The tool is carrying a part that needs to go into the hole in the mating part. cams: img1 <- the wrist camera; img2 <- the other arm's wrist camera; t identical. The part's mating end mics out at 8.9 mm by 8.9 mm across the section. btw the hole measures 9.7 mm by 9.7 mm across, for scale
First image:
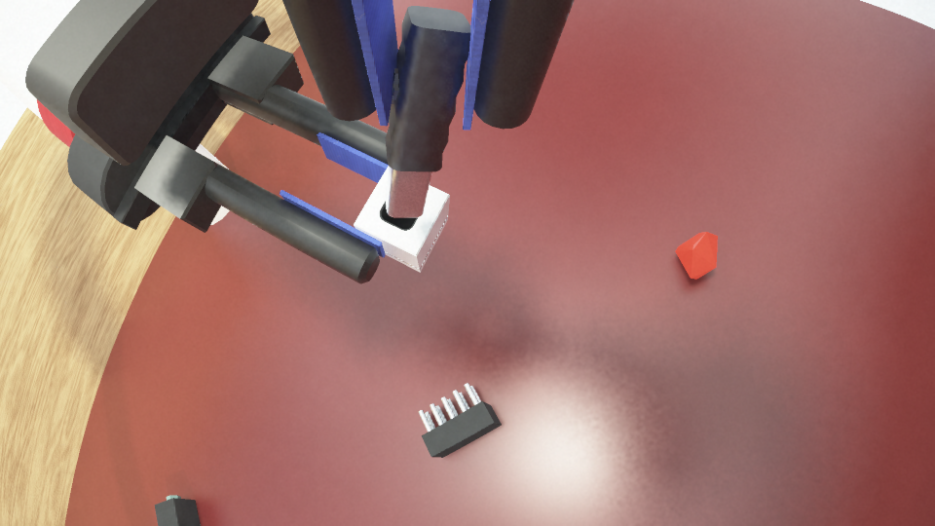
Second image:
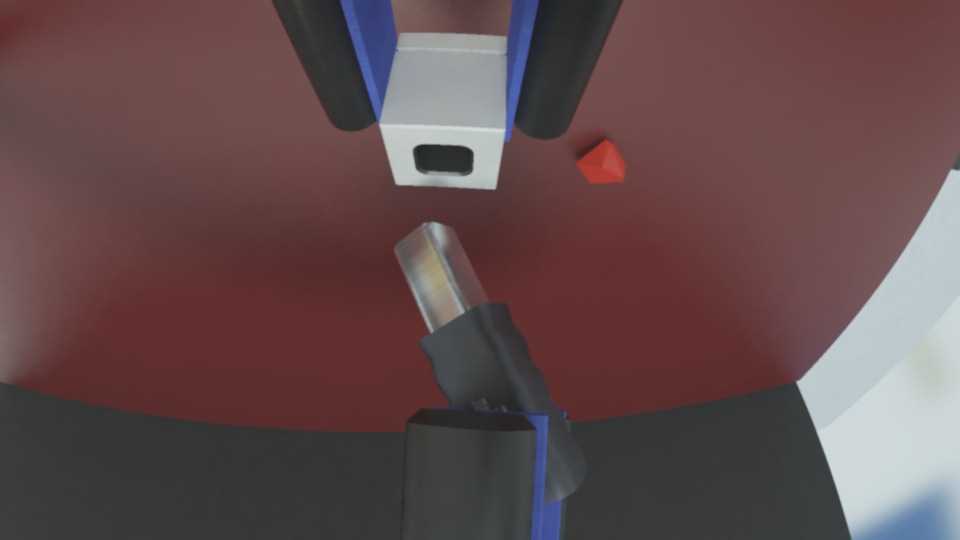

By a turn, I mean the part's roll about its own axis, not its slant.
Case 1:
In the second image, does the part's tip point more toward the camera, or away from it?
Away

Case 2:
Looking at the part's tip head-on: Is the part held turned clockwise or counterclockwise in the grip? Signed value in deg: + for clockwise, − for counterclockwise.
+13
